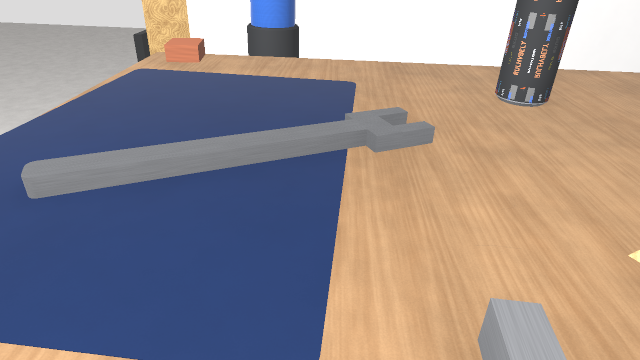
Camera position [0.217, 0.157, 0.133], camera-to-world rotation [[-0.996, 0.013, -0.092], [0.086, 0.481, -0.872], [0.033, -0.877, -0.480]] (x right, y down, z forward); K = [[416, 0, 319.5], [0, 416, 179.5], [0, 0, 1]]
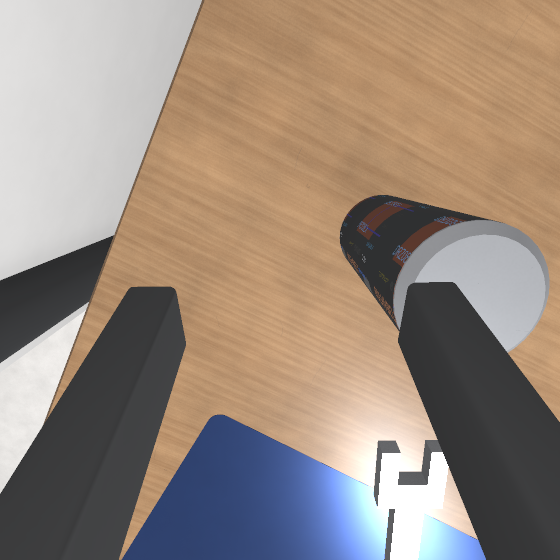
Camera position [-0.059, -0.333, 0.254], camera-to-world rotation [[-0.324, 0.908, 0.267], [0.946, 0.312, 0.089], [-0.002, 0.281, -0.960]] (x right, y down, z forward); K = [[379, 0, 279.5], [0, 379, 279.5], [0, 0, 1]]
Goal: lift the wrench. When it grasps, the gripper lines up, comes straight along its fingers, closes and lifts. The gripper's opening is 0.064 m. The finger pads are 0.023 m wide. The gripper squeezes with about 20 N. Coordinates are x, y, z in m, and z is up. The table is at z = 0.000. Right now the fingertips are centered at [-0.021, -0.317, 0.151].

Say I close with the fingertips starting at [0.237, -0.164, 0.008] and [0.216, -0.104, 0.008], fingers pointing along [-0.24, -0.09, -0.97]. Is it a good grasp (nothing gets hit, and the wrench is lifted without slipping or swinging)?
Yes
